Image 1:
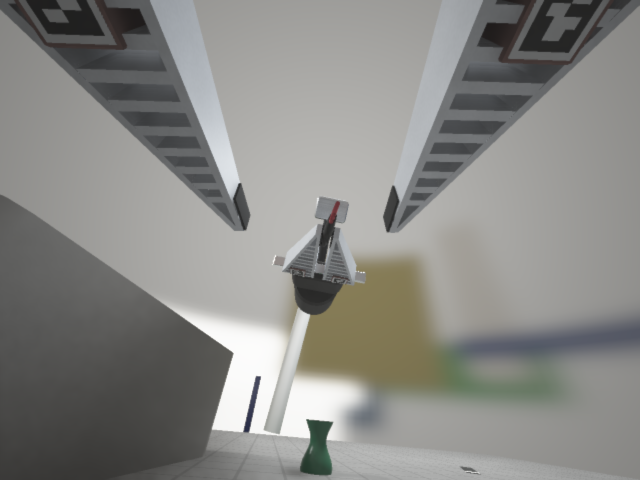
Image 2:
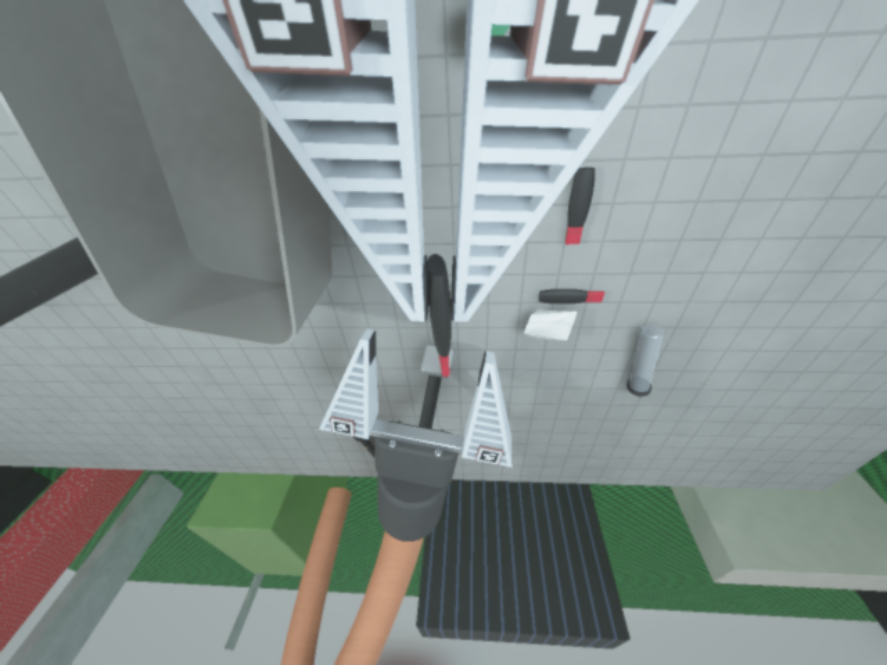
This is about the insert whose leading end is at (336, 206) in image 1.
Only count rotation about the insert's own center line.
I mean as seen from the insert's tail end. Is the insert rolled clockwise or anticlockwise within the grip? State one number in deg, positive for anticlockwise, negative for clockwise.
10
